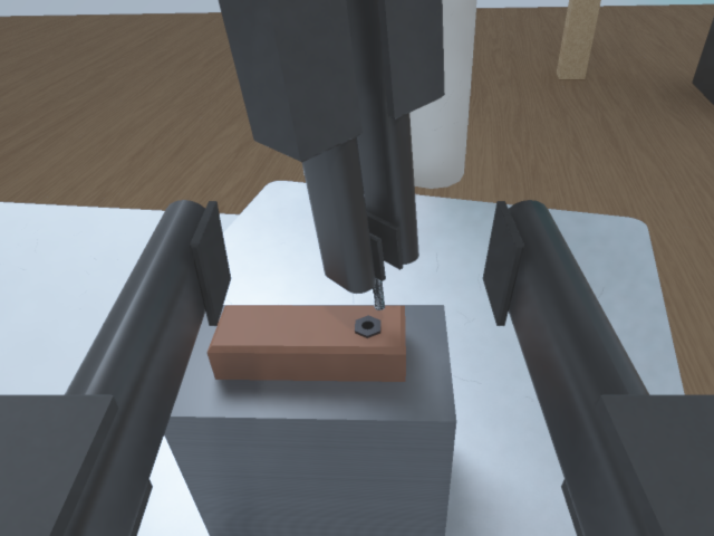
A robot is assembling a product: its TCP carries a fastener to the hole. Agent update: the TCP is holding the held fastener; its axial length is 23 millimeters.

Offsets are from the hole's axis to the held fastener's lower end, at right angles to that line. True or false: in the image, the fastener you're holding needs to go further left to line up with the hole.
True
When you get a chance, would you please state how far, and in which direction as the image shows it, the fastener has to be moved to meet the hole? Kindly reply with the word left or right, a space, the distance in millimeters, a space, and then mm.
left 4.8 mm
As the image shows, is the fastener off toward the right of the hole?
Yes
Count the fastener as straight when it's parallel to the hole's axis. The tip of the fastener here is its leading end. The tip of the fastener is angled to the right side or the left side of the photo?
It is angled to the right side.
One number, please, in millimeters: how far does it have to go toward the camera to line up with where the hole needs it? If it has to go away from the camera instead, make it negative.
+1.4 mm
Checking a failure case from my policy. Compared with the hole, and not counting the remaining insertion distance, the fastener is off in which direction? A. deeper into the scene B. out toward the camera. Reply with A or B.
A
